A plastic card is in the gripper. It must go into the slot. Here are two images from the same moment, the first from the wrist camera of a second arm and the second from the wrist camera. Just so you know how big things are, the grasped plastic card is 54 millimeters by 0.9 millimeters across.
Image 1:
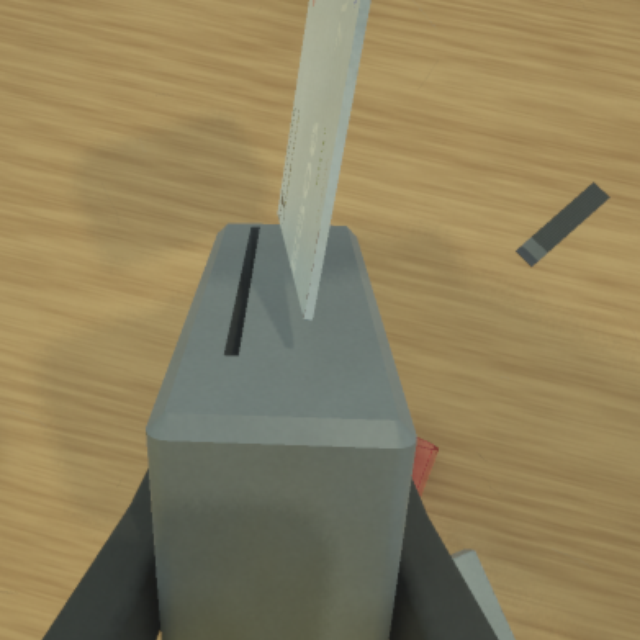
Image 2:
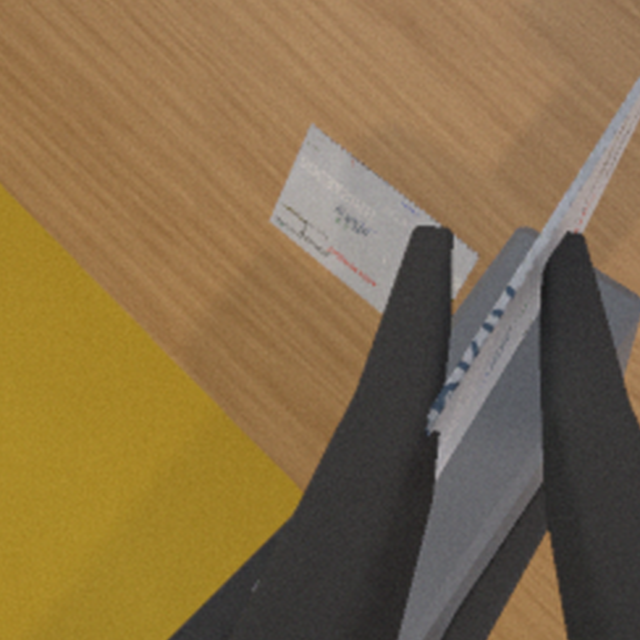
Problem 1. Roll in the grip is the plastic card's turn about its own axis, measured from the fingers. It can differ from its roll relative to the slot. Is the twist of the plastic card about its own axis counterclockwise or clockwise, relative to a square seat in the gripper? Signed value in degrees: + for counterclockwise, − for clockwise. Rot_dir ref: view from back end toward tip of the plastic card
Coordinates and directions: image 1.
-29
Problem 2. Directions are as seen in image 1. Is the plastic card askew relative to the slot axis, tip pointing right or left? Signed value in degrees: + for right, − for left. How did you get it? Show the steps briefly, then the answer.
Tip at [290, 254]
20 mm back along its center line: [315, 97]
If it were straight, that would be at [295, 96]
The difference has a component of 20.2 px right
At about 8.07 px/mm, that's 20.2 / 8.07 = 2.5 mm
Its back end leans asin(2.5 / 20) = 7° that way, so its tip points left
So: -7
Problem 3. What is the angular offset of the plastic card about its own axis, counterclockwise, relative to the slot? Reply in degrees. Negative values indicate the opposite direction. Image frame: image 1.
4
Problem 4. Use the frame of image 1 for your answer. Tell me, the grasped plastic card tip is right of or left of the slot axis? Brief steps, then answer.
Tip at [290, 254], slot at [246, 275]
Gap along the axis ≈ 3.9 mm
Pushed straight in, it lands at [289, 281]
Its miss has a component of 43.0 px right
Scale that way ≈ 7.08 px/mm
Offset = 43.0 / 7.08 = 6.1 mm
So: right
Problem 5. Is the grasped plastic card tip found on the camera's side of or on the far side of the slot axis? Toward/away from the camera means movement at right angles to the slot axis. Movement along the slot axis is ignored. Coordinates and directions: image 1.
camera's side
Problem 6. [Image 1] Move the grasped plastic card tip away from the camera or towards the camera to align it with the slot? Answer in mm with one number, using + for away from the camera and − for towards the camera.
2.5
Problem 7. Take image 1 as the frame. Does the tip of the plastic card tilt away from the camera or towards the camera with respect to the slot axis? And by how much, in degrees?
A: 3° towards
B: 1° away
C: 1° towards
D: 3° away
A
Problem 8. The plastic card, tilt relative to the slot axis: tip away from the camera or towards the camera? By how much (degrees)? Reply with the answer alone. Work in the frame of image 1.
towards, 3°
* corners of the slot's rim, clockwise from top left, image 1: [250, 227], [260, 227], [239, 353], [224, 352]
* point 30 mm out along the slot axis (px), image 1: [247, 39]
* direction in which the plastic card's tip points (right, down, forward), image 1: [-0.14, 0.89, 0.43]
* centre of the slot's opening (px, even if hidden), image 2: [447, 391]
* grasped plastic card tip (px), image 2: [468, 421]
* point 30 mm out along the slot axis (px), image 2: [429, 340]
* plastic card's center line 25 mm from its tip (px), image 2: [481, 388]
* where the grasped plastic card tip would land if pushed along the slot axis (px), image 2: [470, 426]
